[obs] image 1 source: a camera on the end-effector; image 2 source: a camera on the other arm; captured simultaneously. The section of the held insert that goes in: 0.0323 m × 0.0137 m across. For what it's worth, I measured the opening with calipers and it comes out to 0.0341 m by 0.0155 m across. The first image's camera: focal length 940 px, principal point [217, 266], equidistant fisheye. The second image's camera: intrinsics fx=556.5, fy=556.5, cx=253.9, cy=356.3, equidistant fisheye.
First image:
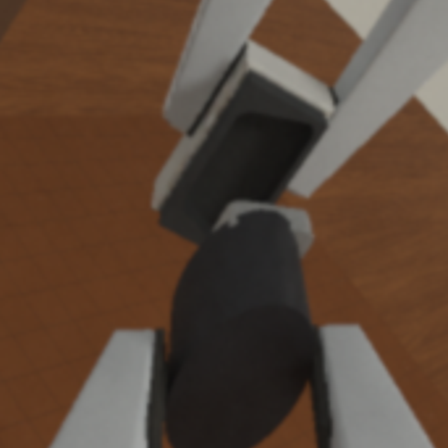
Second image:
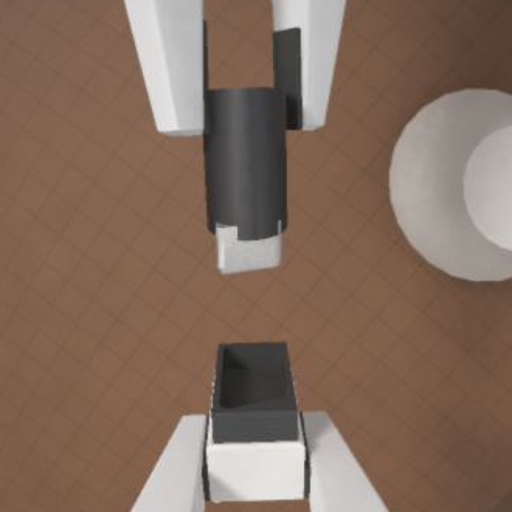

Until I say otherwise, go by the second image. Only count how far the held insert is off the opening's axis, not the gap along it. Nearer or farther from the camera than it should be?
farther
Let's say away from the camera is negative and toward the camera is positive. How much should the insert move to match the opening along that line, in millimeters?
+4.8 mm
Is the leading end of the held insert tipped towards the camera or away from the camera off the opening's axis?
away
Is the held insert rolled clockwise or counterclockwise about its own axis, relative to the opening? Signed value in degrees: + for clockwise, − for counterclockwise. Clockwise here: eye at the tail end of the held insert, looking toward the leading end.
-2
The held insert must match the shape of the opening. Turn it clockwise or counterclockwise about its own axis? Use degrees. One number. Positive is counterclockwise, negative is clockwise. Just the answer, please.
-2
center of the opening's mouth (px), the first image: [241, 176]
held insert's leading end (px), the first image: [232, 265]
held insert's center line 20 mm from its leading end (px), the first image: [235, 324]
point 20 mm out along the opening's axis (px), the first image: [243, 222]
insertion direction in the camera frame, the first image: [0.01, -0.50, 0.86]
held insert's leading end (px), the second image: [248, 252]
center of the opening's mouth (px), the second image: [253, 372]
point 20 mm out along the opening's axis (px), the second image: [250, 294]
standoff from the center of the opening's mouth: 28.6 mm
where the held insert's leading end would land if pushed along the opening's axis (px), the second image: [251, 364]
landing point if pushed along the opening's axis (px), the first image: [231, 195]
